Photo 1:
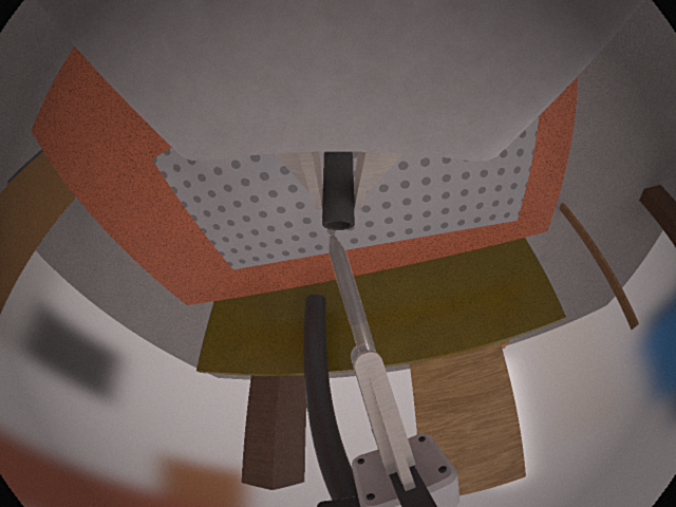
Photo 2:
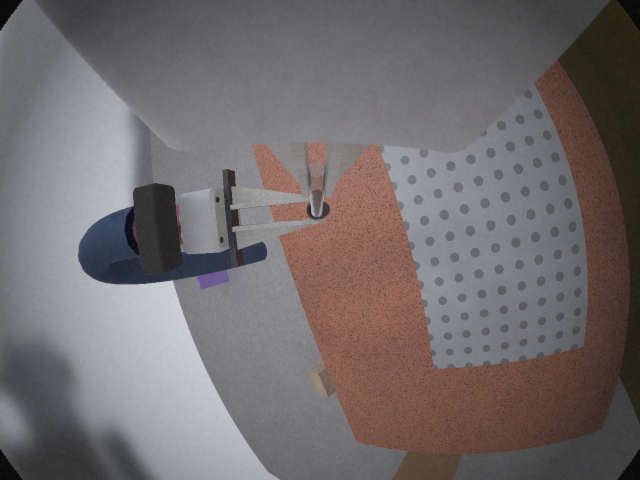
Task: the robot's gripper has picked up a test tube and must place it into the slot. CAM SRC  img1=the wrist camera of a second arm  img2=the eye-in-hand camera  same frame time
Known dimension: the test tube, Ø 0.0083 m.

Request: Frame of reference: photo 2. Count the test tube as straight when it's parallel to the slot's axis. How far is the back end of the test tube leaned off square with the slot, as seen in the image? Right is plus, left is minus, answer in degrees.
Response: 8°

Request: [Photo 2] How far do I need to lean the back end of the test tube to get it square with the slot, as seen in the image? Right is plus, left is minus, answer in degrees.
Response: -8°

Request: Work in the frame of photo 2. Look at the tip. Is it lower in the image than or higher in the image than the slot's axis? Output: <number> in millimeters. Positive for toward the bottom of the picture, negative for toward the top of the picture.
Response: 3.1

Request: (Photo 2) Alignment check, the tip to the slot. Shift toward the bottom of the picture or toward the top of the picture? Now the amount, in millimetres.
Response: up, 3.1 mm

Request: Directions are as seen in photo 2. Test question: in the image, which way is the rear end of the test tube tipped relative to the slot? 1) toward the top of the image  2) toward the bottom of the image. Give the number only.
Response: 1

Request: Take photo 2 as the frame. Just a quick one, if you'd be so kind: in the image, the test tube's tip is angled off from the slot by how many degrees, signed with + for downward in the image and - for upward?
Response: +18°

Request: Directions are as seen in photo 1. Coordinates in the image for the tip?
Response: (331, 233)

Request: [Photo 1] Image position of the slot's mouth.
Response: (338, 225)

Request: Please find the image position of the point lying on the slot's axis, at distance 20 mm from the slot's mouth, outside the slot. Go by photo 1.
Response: (338, 268)

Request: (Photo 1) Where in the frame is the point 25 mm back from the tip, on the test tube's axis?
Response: (347, 285)

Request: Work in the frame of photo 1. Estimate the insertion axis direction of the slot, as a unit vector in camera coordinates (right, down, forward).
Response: [0.00, -0.98, 0.21]

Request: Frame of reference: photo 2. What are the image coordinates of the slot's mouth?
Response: (315, 210)

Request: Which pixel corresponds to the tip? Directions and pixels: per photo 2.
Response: (316, 214)

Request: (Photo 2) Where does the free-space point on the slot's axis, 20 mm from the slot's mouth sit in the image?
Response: (311, 210)

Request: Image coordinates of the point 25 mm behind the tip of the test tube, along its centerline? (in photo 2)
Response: (316, 204)

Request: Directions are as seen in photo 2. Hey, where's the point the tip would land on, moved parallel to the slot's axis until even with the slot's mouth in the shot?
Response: (317, 214)

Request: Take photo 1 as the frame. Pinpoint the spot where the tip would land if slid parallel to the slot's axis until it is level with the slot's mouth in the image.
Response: (331, 226)
